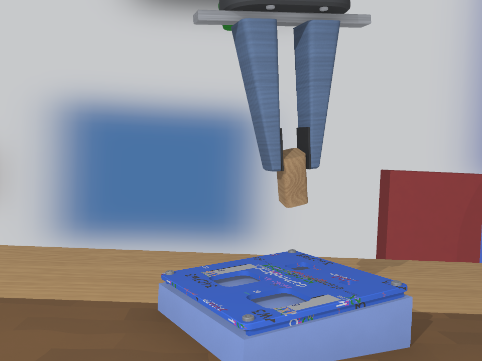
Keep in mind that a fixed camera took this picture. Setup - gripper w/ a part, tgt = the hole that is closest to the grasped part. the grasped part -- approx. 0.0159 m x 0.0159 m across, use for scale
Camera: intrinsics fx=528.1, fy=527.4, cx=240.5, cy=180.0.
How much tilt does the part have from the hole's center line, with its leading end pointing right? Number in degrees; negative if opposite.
1

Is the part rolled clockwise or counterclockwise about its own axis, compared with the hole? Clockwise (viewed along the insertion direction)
clockwise

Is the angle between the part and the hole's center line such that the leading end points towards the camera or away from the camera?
away

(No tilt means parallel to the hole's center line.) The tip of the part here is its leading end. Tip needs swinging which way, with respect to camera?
Toward the camera.

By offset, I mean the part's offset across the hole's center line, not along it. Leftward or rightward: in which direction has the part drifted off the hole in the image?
Leftward

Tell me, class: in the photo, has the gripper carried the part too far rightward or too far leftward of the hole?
It has carried it too far leftward.

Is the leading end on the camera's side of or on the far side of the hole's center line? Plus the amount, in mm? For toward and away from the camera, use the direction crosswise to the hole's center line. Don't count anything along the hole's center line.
Can't tell exactly from this view: probably between 7.0 mm to the camera's side and 4.0 mm to the far side. I'd look again from closer, or from another side.
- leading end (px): (293, 201)
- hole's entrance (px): (300, 266)
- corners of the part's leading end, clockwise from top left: (277, 199), (299, 193), (309, 203), (287, 208)
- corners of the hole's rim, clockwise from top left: (282, 265), (303, 261), (318, 266), (297, 270)
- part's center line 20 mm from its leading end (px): (291, 173)
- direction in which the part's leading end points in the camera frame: [0.10, 0.91, 0.40]
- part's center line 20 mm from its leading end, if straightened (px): (292, 170)
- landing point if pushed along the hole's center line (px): (295, 267)
